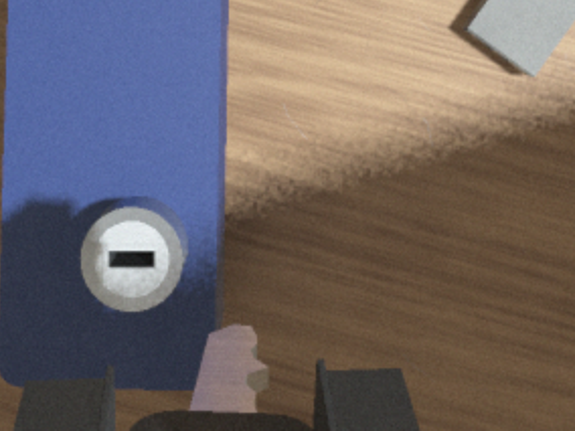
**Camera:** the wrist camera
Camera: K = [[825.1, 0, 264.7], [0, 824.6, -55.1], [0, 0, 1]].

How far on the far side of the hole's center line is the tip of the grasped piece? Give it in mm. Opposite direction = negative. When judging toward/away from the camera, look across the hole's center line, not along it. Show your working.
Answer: Tip at [241, 334], hole at [131, 259]
Gap along the axis ≈ 44.6 mm
Pushed straight in, it lands at [251, 235]
Its miss has a component of 60.2 px closer to the camera
Scale that way ≈ 5.37 px/mm
Offset = 60.2 / 5.37 = 11.2 mm
Final answer: -11.2
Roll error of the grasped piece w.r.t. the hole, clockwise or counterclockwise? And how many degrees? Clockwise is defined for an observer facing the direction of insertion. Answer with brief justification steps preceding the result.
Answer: Across its tip, its midline runs from [232, 334] to [250, 335]
Matched to the hole, that would run from [232, 334] to [250, 335]
So it's rolled about 0°
Final answer: 0 deg
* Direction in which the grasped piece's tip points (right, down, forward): [0.04, 0.03, 1.00]
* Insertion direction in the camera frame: [0.01, 0.05, 1.00]
